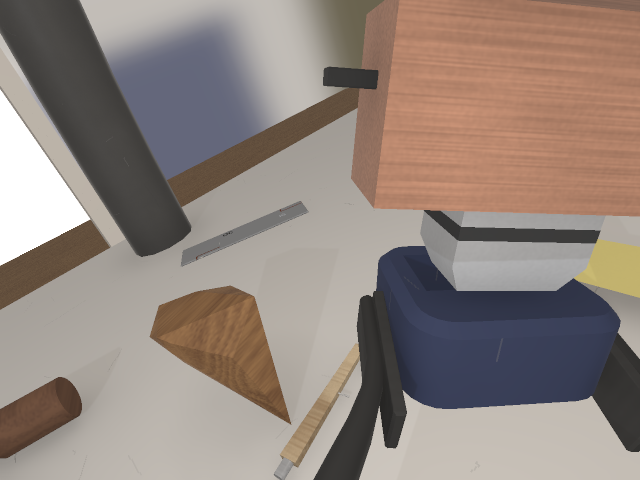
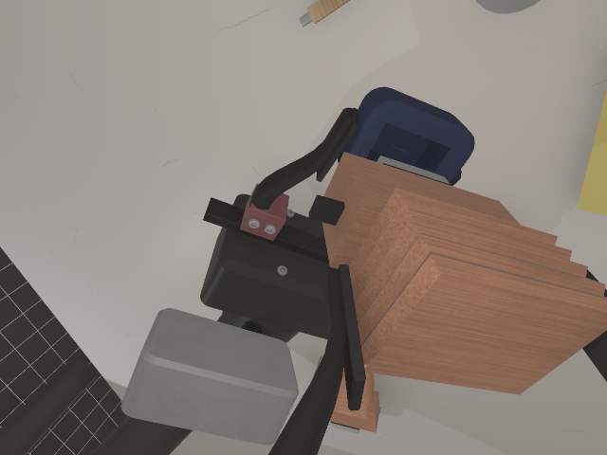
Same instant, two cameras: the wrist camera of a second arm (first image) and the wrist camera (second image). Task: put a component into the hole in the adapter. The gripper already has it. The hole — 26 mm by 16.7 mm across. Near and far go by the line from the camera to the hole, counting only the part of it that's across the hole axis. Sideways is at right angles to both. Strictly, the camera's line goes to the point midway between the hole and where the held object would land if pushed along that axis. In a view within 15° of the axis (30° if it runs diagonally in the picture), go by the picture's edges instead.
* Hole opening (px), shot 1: [470, 269]
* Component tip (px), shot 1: [489, 275]
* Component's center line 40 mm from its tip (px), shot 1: [547, 56]
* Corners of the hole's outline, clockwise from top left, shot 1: [402, 255], [505, 252], [548, 286], [426, 290]
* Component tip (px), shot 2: [396, 178]
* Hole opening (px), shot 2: [406, 156]
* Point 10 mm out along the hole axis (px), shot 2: [413, 169]
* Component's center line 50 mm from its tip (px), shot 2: [450, 276]
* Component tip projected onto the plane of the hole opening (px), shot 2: [395, 174]
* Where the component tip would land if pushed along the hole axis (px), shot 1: [487, 287]

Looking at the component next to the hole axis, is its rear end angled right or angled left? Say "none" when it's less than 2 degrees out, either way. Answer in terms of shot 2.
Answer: Right

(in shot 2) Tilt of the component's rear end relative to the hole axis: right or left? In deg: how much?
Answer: Right, 3 degrees

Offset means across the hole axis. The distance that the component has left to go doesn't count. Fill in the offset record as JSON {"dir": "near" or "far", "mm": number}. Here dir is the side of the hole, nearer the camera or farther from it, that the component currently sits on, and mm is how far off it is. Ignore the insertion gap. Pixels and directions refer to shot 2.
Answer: {"dir": "far", "mm": 4.8}

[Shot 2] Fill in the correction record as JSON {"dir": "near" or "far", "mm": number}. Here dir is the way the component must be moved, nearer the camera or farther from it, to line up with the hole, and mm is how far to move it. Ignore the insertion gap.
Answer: {"dir": "near", "mm": 4.8}

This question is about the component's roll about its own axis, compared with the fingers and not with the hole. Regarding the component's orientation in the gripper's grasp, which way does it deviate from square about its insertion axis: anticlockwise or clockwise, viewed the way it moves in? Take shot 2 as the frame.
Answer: Clockwise

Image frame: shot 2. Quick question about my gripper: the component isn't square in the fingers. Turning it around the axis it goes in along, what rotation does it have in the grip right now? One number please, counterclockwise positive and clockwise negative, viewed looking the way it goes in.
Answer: -20°

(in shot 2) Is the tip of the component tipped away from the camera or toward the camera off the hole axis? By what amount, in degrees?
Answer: Toward, 2 degrees

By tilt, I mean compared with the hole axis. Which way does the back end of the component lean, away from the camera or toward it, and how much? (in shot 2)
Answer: Away from the camera, 2 degrees.
